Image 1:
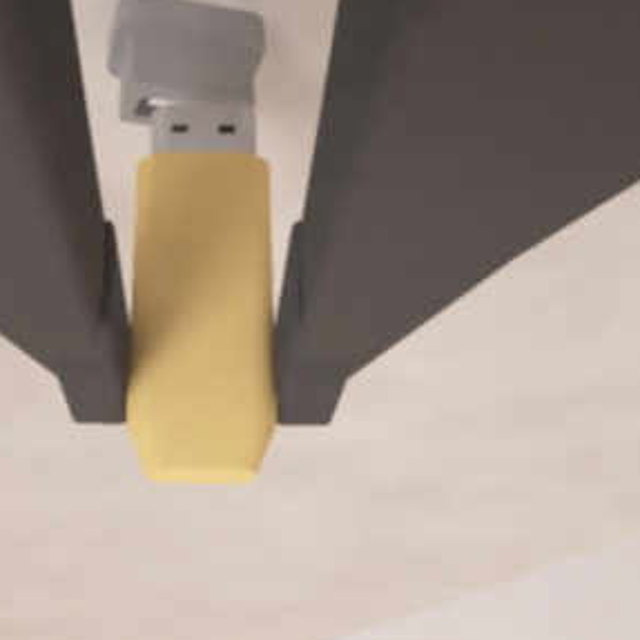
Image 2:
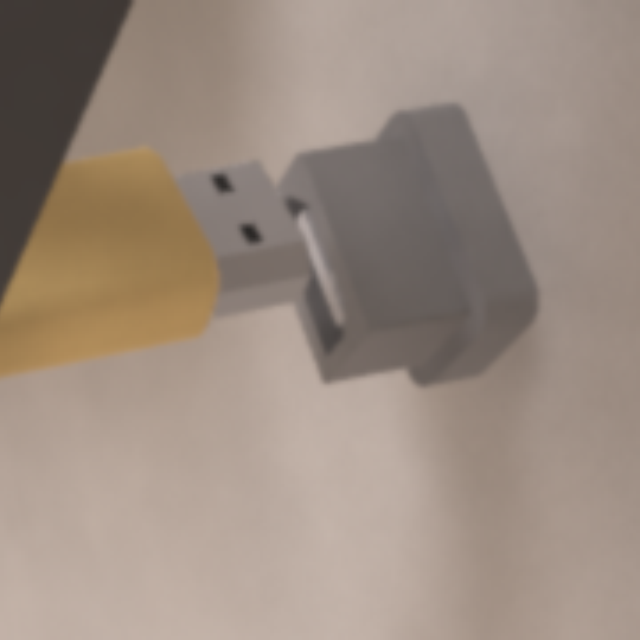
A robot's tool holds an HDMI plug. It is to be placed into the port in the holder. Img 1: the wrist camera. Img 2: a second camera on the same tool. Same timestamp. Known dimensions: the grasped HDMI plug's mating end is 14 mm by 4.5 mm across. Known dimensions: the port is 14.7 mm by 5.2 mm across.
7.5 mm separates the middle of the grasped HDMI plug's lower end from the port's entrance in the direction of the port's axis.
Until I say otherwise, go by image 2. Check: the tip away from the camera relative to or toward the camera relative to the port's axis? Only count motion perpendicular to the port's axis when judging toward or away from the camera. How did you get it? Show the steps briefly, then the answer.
Image 2: tip at [277, 221], port at [312, 270]
Image 1: tip at [203, 112], port at [186, 111]
Let g be the gap along the axis, d the offset away from image 2's camera, and s the offset downward in image 2
s ≈ -4.5 mm
In image 2 it looks 2.5 mm out along the axis: 0.86 g + 0.51 d + 0.01 s = 2.5
In image 1 it looks 2.3 mm across the axis (right is positive): -0.71 d + 0.71 s = 2.3
Solving: g = 7.5 mm, d = -7.7 mm
Answer: toward
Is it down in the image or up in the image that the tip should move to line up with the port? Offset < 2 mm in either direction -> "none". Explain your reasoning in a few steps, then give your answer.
Tip at [277, 221], port at [312, 270]
Gap along the axis ≈ 7.5 mm
Pushed straight in, it lands at [358, 207]
Its miss has a component of 54.2 px up in the image
Scale that way ≈ 12.12 px/mm
Offset = 54.2 / 12.12 = 4.5 mm
Answer: down
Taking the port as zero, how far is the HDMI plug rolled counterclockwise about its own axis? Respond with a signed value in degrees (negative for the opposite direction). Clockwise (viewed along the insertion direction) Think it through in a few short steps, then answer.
Across its tip, its midline runs from [270, 243] to [284, 198]
Matched to the port, that would run from [267, 237] to [287, 204]
So it's rolled about 15° counterclockwise
Answer: 15
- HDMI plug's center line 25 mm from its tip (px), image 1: [202, 277]
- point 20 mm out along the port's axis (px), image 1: [188, 226]
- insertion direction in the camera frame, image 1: [-0.01, -0.90, 0.44]
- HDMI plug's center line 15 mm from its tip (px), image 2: [108, 254]
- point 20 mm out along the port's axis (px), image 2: [107, 307]
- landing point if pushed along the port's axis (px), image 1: [202, 69]
